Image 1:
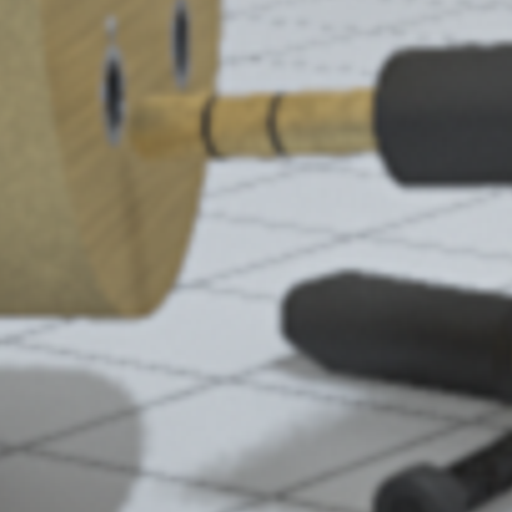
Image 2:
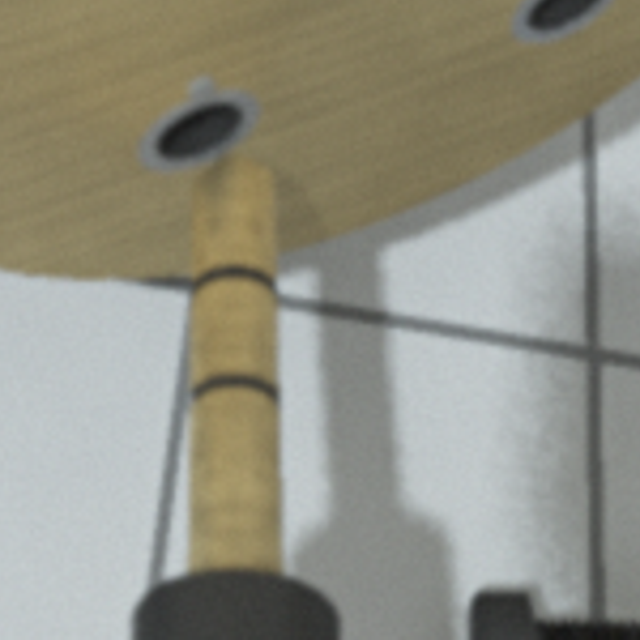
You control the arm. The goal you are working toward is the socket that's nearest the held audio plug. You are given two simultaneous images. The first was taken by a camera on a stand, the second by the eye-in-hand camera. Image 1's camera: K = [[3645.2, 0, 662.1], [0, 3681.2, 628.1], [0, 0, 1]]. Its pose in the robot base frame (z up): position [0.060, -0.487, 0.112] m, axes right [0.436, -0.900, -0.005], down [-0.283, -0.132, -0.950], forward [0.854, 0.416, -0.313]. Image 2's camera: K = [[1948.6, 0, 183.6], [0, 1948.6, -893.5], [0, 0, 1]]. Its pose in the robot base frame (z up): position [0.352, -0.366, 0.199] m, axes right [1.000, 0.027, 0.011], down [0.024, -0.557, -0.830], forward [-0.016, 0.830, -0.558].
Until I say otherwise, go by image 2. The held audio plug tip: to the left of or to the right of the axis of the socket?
right
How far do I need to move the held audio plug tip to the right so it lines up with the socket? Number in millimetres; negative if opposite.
-1.3
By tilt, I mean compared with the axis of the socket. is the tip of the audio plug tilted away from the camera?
yes
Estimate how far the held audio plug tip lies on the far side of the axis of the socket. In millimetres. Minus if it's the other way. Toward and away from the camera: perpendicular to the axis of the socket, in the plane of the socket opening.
4.2
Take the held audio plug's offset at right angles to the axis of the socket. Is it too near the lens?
No
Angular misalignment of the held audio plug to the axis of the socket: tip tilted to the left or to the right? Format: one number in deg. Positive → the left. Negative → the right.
-19
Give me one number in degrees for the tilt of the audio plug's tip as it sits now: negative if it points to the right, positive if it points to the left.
-19°
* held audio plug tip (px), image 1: (141, 131)
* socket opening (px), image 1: (113, 94)
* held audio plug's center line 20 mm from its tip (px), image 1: (316, 123)
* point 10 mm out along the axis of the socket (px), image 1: (215, 96)
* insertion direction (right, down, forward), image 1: [-1.00, -0.02, 0.08]
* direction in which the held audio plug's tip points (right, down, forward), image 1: [-0.90, -0.02, 0.44]
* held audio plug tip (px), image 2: (234, 174)
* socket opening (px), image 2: (199, 131)
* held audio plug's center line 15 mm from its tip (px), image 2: (234, 377)
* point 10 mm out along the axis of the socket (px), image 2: (246, 261)
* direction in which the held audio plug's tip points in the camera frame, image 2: [0.02, -0.46, 0.89]
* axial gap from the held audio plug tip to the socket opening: 2.1 mm
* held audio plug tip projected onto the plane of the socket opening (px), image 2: (224, 148)
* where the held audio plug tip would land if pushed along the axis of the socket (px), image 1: (120, 130)
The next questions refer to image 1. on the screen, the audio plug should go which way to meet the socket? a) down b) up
b
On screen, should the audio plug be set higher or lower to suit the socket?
higher
